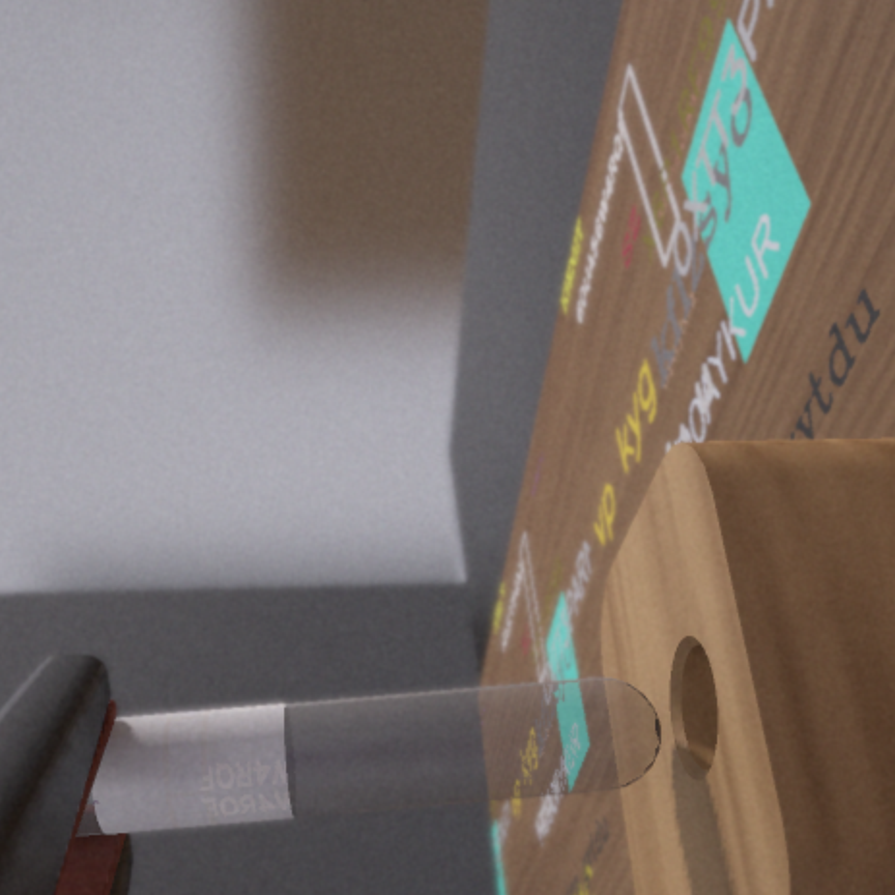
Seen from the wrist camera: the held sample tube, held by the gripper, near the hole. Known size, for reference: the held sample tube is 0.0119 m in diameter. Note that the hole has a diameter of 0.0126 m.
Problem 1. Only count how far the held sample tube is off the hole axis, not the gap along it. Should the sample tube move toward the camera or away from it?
toward
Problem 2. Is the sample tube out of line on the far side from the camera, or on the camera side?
On the far side from the camera, 5.7 mm.
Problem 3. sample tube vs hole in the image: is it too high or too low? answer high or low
low
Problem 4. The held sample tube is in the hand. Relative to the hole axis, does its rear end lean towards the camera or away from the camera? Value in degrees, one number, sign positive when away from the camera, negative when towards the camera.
+2
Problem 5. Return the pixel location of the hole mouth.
(692, 707)
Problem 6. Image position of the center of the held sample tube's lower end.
(658, 728)
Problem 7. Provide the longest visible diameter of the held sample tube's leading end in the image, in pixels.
23 px
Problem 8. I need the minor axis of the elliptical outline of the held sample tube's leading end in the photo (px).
6 px
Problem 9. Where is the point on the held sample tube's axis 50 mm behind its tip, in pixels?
(186, 769)
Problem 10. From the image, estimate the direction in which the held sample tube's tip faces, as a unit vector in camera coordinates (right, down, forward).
[1.00, -0.09, 0.00]
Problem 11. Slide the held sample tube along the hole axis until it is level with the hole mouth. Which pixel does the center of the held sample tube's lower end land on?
(675, 728)
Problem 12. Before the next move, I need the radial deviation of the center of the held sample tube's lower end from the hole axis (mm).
6.1 mm
